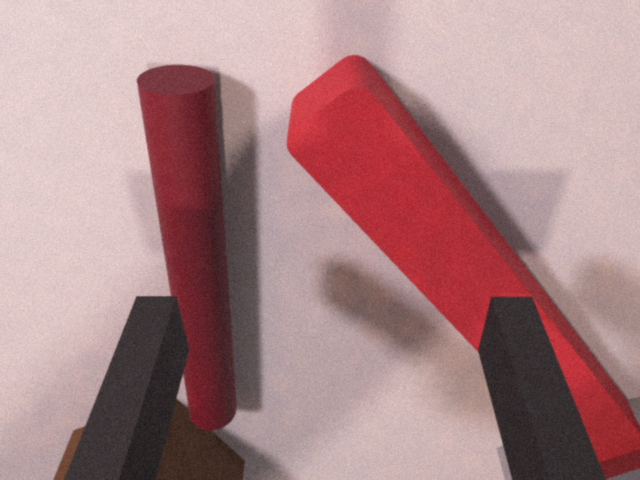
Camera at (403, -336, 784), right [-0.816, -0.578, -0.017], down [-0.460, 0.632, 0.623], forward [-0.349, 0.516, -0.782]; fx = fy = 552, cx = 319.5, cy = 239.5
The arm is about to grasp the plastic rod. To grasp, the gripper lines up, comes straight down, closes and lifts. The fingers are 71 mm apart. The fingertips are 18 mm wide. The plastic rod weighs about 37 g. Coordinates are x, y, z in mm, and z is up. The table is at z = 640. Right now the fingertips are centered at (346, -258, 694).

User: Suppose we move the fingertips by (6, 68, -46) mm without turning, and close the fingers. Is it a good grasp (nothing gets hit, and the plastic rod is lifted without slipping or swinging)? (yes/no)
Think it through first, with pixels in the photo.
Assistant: Open fingertips: (109, 325) and (304, 326)
Their height above the table: 8 mm
Way in: clear.
The fingers overlap it by 11 mm from their tips.
Width at the pads: 19 mm
Once gripped, the pads press on it head-on.
Weight: about 37 g
Center of mass: (199, 284), 23 mm horizontally from the middle of where it's gripped
The pads can hold that.
Answer: yes

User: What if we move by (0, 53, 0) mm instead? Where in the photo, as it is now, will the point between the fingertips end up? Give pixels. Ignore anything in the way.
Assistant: (223, 426)

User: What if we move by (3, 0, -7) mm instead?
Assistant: (321, 298)

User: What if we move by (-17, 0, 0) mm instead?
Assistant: (388, 352)
